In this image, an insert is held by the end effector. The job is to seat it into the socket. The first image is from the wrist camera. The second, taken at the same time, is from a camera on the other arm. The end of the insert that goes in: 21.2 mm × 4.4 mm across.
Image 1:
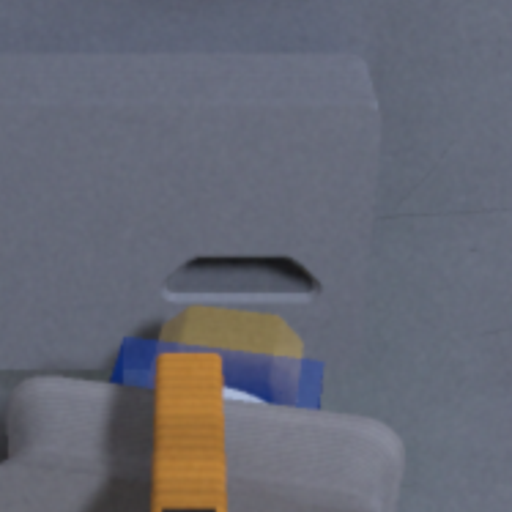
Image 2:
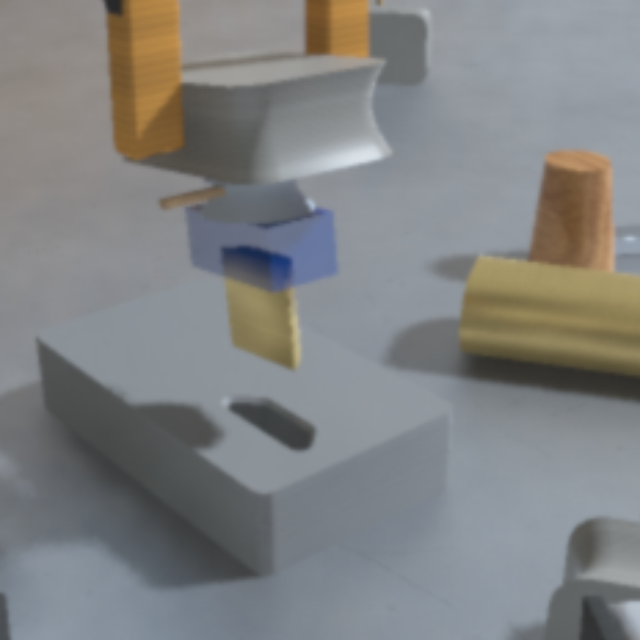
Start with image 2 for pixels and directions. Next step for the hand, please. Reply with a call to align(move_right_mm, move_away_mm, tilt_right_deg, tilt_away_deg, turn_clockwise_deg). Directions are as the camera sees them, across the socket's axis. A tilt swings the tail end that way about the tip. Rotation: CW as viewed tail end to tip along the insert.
align(0.0, -1.9, 4, -7, -3)

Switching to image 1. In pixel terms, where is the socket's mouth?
(241, 279)

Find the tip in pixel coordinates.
(234, 321)

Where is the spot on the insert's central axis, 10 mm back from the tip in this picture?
(226, 361)

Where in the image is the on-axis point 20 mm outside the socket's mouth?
(245, 356)

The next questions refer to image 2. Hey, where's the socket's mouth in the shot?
(273, 419)

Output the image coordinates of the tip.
(271, 355)

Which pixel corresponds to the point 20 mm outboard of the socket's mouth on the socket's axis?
(270, 325)

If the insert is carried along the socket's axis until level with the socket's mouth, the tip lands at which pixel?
(273, 414)

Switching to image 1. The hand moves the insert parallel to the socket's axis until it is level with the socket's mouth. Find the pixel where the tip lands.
(231, 273)

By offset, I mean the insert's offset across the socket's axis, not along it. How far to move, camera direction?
1.2 mm away from the camera.

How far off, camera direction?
1.2 mm too close to the camera.
